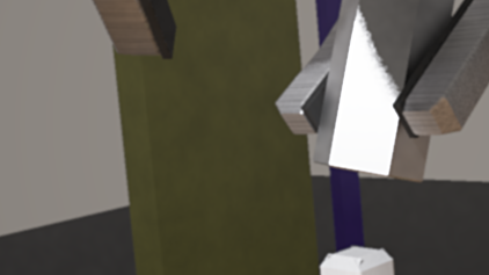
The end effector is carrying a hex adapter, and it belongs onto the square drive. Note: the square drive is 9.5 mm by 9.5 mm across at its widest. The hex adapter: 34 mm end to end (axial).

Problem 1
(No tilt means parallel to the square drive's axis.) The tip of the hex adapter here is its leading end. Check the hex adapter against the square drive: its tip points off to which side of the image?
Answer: Left
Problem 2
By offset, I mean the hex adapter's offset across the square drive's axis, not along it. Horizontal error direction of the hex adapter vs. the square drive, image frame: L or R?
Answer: R
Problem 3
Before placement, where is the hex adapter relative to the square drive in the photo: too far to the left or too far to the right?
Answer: It's too far to the right.
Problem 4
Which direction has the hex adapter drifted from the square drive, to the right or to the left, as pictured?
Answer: It has drifted to the right.
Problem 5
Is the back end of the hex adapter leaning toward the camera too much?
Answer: No
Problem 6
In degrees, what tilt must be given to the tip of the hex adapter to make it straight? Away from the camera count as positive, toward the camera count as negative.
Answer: +8°
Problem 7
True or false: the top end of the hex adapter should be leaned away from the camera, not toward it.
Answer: False
